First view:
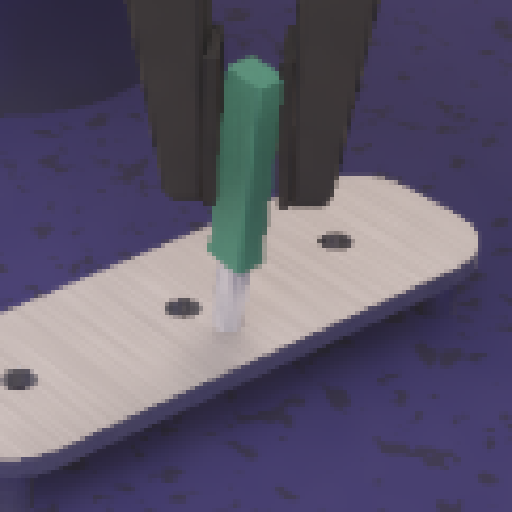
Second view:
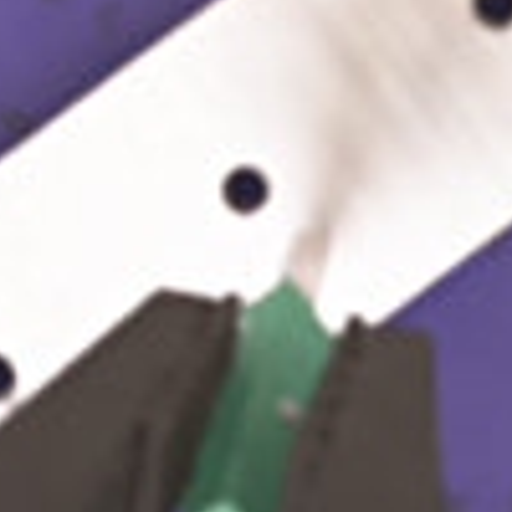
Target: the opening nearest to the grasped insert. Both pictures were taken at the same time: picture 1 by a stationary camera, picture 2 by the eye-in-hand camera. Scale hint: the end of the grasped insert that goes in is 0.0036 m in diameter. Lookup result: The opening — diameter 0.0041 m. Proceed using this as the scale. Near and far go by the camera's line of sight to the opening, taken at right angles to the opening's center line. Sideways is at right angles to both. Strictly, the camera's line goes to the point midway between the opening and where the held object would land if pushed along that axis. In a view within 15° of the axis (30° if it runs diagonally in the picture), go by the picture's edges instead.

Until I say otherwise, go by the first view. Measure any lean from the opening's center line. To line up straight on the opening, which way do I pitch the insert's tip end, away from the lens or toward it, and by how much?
Toward the lens, 5°
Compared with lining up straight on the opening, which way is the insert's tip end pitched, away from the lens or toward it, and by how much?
Away from the lens, 5°
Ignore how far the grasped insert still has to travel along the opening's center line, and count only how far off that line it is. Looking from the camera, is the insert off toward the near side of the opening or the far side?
Near side
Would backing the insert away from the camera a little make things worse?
No
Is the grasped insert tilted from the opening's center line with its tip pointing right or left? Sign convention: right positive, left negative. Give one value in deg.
-4
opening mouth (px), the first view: [183, 307]
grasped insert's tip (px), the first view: [227, 322]
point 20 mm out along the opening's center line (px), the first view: [183, 152]
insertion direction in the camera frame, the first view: [0.08, 0.84, 0.54]
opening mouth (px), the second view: [244, 190]
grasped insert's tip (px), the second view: [307, 252]
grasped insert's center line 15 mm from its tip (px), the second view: [276, 370]
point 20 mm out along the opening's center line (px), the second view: [167, 309]
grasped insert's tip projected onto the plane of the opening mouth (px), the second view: [309, 249]
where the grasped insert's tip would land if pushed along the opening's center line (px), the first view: [227, 326]
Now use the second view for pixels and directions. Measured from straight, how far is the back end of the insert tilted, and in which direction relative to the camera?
3°, away from the camera
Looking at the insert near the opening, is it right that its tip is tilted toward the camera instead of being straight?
Yes
